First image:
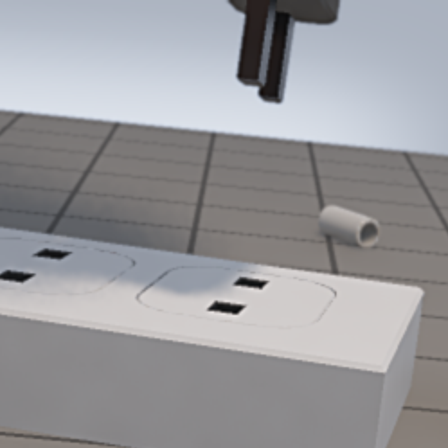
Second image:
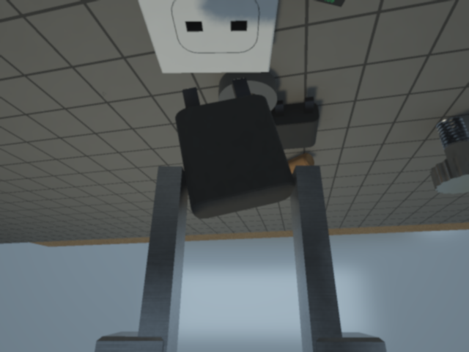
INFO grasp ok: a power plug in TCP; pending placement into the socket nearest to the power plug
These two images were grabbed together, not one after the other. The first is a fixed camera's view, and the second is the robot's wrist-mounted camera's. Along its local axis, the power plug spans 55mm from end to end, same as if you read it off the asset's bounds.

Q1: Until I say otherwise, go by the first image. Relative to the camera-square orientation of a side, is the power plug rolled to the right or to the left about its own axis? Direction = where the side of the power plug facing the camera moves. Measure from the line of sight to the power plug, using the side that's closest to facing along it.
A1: left

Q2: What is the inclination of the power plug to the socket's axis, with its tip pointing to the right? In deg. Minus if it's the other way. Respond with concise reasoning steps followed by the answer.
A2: Tip at (260, 93)
10 mm back along its center line: (268, 37)
If it were straight, that would be at (266, 36)
The difference has a component of 2.5 px to the right
At about 5.63 px/mm, that's 2.5 / 5.63 = 0.4 mm
Its rear end leans asin(0.4 / 10) = 2° that way, so its tip points to the left
Final answer: -2

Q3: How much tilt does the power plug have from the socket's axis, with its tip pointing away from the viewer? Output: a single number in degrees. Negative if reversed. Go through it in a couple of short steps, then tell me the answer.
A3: If it were straight, the power plug would be seen about 84° from end-on
It's seen about 96° from end-on
Its rear end leans 96 - 84 = 12° away from the viewer, so its tip points toward the viewer
Final answer: -12

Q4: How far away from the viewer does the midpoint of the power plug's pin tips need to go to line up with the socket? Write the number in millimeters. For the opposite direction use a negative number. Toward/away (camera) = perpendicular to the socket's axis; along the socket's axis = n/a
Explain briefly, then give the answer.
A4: The first image: tip at (260, 93), socket at (239, 294)
The second image: tip at (214, 85), socket at (216, 26)
Let g be the gap along the axis, d the offset away from the first image's camera, and s the offset to the right in the first image
s ≈ 0.1 mm
In the first image it looks 36.1 mm out along the axis: 0.97 g + 0.23 d = 36.1
In the second image it looks 0.0 mm across the axis (right is positive): 0.96 d + 0.29 s = 0.0
Solving: g = 37.2 mm, d = 0.0 mm
Final answer: 0.0

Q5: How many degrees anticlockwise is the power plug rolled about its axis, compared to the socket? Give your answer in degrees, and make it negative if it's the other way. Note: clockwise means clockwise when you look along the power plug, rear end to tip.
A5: 0

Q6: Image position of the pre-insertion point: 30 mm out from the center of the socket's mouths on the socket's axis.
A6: (255, 133)

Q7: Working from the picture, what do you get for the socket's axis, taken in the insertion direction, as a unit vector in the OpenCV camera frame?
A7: [-0.10, 0.94, 0.31]

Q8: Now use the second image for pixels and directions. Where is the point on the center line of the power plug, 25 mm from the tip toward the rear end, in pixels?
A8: (226, 133)

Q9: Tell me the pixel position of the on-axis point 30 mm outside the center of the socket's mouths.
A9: (214, 73)

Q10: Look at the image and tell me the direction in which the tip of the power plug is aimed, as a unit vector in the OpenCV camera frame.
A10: [-0.22, -0.89, 0.39]

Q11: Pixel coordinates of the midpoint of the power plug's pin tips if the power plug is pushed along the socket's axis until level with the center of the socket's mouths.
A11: (216, 26)

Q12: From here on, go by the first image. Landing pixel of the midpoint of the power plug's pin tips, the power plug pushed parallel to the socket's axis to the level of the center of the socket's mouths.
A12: (239, 295)

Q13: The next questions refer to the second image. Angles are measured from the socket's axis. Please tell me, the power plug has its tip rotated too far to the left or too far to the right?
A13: Too far to the left.

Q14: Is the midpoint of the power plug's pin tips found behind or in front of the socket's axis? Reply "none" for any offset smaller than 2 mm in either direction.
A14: none
